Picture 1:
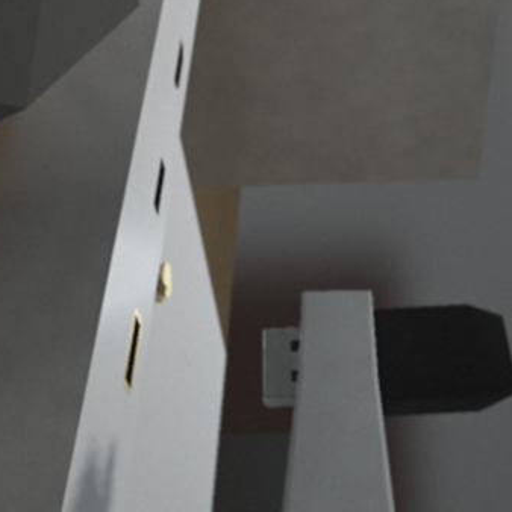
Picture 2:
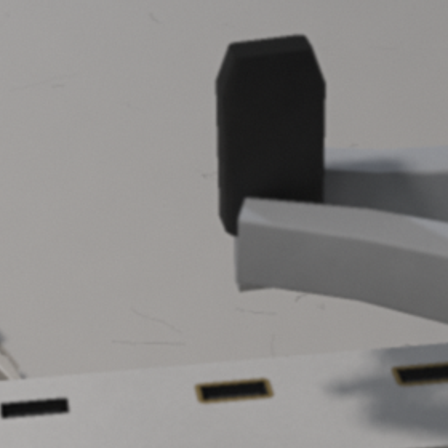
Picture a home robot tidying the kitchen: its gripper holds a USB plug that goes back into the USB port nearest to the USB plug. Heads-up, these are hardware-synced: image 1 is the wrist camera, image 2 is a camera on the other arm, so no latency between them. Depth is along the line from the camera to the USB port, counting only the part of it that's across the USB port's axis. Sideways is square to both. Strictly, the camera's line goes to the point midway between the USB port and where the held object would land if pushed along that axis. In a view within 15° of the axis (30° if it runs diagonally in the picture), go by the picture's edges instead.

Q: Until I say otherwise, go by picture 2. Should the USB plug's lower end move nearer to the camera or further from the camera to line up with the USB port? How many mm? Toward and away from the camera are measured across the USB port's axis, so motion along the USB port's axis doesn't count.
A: 2.6 mm further
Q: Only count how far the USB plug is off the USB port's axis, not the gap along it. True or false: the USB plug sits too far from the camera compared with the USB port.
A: False
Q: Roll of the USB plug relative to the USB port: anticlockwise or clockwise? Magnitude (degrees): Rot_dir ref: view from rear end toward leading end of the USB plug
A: 2° anticlockwise
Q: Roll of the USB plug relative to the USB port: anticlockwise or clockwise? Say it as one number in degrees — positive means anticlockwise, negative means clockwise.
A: 2
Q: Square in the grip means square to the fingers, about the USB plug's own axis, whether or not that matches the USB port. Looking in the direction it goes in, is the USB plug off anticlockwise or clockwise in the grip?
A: anticlockwise
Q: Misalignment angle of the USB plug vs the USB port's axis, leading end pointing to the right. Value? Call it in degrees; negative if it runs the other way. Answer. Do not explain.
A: 2
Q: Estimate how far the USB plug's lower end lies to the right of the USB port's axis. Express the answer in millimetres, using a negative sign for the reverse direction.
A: 5.9
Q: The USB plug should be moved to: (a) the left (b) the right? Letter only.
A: a
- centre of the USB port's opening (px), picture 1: (132, 350)
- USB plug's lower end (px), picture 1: (264, 367)
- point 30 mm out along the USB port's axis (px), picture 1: (294, 346)
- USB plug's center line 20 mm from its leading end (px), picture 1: (378, 361)
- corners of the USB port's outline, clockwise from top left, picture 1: (135, 313), (140, 325), (130, 389), (124, 378)
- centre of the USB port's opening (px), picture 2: (233, 390)
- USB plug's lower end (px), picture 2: (270, 282)
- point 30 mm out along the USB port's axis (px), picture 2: (237, 248)
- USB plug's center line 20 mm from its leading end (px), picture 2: (270, 177)
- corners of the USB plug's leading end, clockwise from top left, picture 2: (233, 280), (301, 271), (308, 284), (239, 293)
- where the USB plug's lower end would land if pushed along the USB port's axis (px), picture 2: (266, 399)
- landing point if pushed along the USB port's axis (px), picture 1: (123, 370)
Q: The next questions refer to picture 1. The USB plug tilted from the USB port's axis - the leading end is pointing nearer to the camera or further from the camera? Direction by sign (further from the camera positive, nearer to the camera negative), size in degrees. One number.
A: -1
